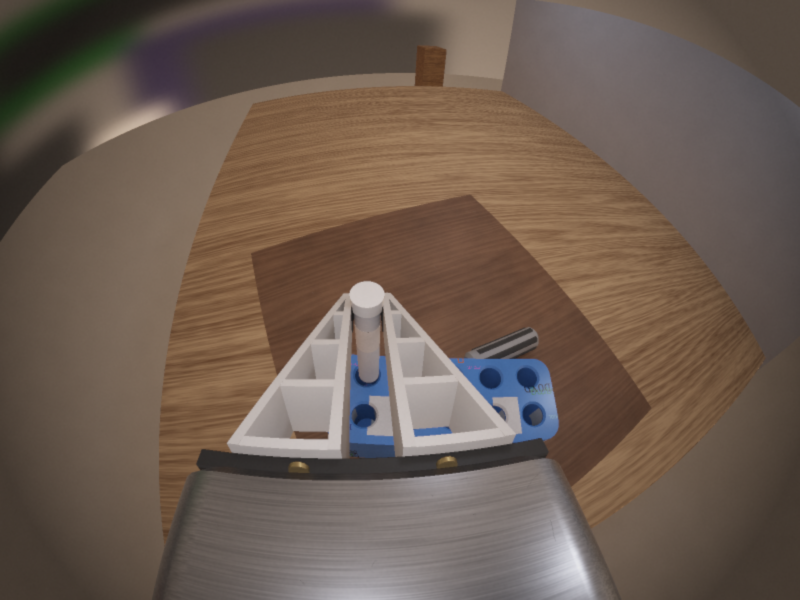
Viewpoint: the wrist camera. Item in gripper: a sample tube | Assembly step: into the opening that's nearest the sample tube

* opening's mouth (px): (366, 374)
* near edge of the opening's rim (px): (368, 385)
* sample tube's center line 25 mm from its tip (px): (368, 356)
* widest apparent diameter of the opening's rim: 24 px
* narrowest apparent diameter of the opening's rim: 22 px
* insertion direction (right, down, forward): [-0.04, 0.60, 0.80]
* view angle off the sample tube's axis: 26.2°
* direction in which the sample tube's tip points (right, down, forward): [-0.07, 0.63, 0.77]
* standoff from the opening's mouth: 1.5 mm
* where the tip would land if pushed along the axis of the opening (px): (368, 375)
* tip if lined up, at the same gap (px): (366, 373)
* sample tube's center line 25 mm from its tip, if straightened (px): (366, 357)
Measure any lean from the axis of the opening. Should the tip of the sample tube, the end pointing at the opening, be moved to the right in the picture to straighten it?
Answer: Yes
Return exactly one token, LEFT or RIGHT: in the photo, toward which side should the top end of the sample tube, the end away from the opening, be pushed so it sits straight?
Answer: LEFT
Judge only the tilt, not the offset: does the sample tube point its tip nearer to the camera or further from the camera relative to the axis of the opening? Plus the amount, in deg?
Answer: nearer, 1.7°
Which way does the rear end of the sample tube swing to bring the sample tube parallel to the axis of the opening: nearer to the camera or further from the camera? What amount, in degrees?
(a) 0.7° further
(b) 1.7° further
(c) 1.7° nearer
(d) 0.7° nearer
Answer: c
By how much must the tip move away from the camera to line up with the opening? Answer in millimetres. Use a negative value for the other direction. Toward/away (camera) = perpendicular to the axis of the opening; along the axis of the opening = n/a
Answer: 0.6
